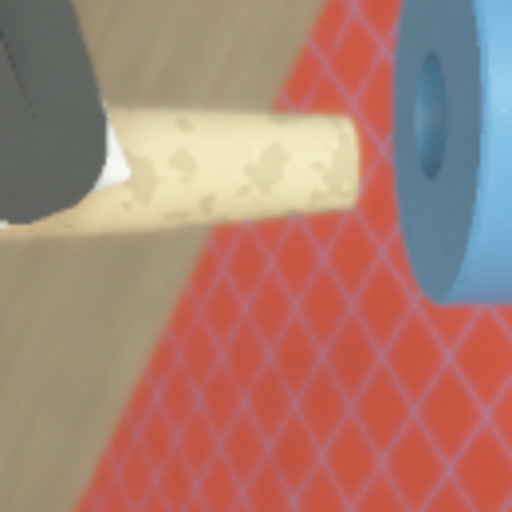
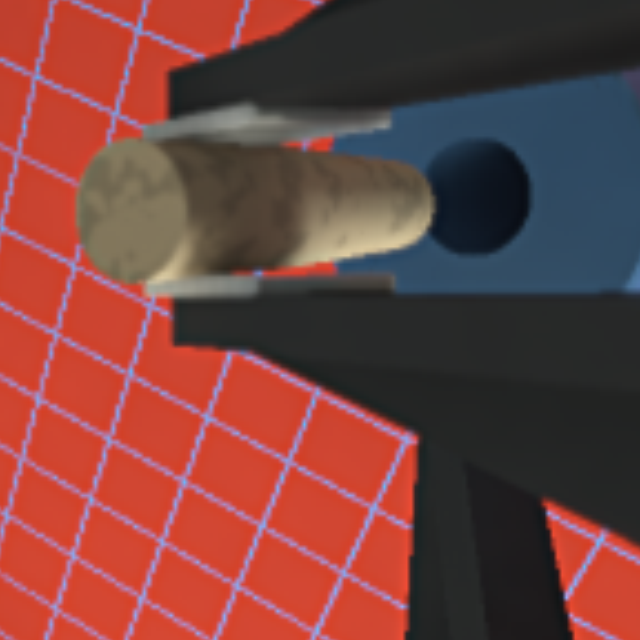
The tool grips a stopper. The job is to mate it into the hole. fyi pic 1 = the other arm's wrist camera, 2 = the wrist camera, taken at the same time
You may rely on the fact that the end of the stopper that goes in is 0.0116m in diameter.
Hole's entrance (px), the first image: (430, 116)
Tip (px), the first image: (348, 162)
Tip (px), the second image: (393, 204)
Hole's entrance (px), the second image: (473, 196)
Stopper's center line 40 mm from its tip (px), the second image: (128, 211)
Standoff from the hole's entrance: 8.1 mm
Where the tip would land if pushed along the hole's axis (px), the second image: (434, 206)
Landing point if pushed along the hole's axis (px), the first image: (431, 162)

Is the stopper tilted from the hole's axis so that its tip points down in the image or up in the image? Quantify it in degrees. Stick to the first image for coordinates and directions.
Up, 2 deg

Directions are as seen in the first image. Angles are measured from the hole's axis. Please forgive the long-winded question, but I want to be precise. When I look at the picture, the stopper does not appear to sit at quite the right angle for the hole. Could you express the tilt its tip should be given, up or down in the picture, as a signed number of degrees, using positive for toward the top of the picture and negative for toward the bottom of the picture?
-2°

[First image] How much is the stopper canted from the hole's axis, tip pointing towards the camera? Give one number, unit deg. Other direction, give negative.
-2
